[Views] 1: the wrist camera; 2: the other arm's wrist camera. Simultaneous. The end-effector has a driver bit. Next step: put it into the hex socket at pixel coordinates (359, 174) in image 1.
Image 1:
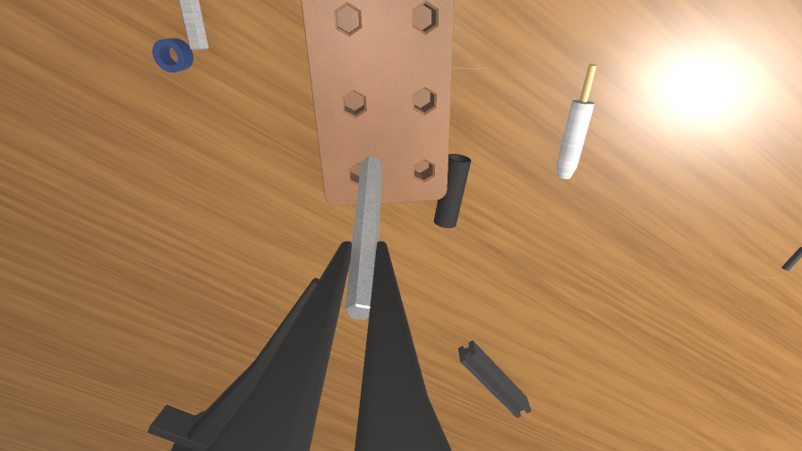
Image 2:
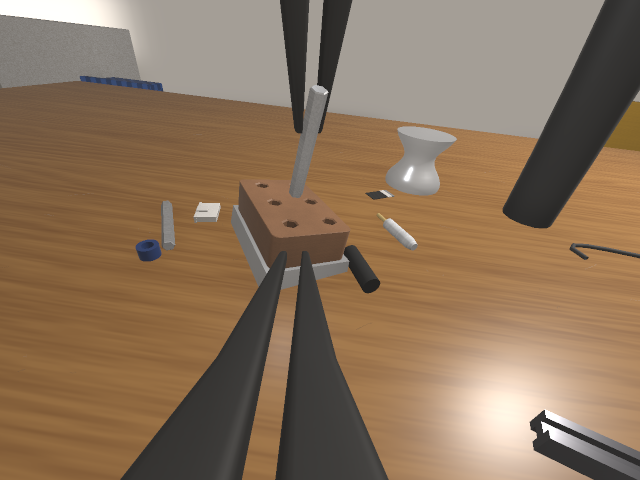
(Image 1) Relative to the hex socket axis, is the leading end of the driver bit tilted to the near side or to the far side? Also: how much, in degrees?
near side, 19°

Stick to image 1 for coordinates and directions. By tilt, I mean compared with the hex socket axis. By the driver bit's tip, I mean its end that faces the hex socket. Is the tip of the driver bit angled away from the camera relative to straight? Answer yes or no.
no

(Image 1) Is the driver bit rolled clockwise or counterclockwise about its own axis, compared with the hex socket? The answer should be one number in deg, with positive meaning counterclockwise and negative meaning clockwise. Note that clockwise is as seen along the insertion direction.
12

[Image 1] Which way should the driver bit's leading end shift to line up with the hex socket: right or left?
left

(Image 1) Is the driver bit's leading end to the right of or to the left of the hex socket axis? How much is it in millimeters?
right, 5.9 mm

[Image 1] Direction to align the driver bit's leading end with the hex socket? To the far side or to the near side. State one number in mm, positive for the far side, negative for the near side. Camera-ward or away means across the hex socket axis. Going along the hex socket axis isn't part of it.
10.7

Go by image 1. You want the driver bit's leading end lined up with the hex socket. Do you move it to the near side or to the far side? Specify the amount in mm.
far side, 10.7 mm
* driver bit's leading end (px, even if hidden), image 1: x=371, y=163
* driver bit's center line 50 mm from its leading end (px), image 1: x=364, y=258
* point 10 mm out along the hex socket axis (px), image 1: x=359, y=183
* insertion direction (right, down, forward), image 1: [-0.11, -0.47, 0.87]
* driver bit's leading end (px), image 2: x=295, y=194
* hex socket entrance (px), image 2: x=290, y=223
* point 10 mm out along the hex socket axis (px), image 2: x=292, y=210
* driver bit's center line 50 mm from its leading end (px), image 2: x=310, y=127
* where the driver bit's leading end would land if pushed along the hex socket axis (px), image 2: x=292, y=215
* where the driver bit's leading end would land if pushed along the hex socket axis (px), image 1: x=370, y=151
